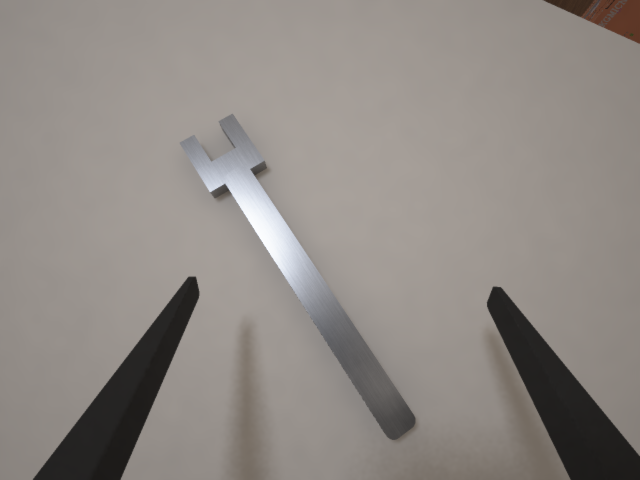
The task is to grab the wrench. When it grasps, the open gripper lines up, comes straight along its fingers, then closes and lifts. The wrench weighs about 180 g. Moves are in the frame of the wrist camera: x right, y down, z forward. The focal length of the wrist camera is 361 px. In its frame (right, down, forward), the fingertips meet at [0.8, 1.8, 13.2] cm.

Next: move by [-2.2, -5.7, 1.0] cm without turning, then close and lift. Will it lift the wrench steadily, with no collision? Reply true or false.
false
